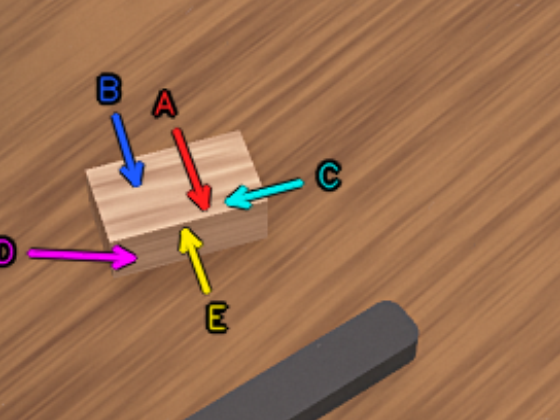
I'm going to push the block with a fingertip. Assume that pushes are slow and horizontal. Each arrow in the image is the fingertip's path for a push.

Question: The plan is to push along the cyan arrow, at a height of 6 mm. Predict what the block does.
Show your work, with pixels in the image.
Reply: The push goes from (299, 182) to (229, 201).
In the image, it goes mostly left.
The center of mass is at (177, 204). Projected to the push's height, it's at (177, 214).
The push's line passes through the center of mass.
Pushing left, through the center of mass, slides it with almost no turn.
Answer: It slides along with almost no turn.
